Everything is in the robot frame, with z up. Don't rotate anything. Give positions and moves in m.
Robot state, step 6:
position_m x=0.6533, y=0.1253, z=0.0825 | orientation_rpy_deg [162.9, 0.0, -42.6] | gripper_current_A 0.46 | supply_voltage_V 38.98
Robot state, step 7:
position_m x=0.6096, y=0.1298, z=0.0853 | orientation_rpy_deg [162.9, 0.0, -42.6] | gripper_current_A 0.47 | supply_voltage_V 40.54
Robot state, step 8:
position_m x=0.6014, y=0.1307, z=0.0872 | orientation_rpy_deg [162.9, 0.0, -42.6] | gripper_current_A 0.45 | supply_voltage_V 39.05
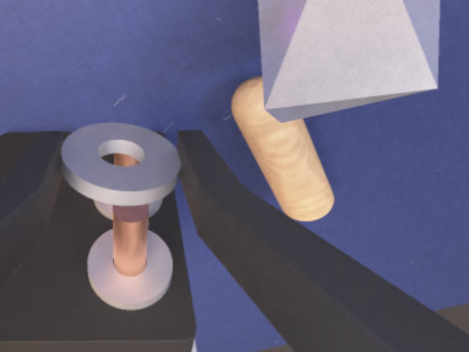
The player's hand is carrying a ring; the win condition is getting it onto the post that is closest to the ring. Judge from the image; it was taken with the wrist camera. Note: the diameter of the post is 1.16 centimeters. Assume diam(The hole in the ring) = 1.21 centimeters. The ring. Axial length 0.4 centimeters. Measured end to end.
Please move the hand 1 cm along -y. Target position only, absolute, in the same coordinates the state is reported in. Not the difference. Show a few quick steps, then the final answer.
Now at x=0.6014, y=0.1307, z=0.0872
Move by x=0.0000, y=-0.0100, z=0.0000
x: 0.6014 + 0.0000 = 0.6014
y: 0.1307 - 0.0100 = 0.1207
z: 0.0872 + 0.0000 = 0.0872
Answer: x=0.6014, y=0.1207, z=0.0872
